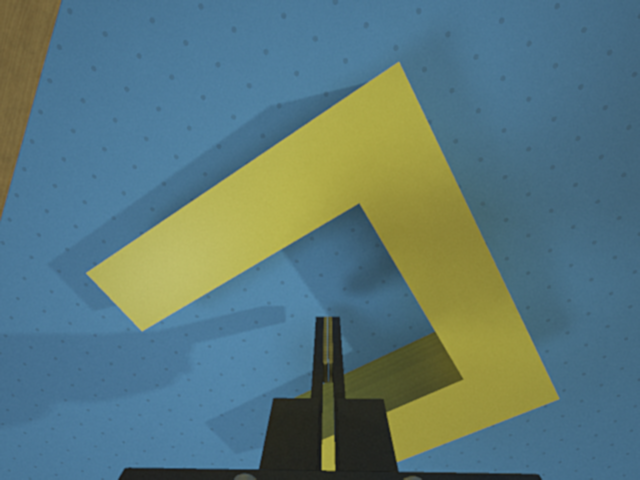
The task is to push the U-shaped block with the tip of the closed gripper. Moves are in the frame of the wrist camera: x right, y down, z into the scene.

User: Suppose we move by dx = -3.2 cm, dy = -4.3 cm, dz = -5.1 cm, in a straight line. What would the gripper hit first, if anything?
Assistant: Nothing

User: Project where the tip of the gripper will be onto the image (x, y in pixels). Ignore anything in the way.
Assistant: (214, 218)

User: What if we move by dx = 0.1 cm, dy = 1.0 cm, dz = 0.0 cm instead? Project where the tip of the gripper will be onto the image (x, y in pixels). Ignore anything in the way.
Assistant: (329, 347)

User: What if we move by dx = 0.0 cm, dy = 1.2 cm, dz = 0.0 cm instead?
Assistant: (327, 353)

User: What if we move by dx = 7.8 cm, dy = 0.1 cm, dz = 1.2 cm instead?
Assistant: (490, 319)

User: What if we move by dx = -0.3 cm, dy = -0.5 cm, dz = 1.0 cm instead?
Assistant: (321, 308)

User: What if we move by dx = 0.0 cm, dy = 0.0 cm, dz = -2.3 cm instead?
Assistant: (329, 343)

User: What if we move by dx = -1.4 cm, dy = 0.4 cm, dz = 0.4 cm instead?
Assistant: (297, 330)
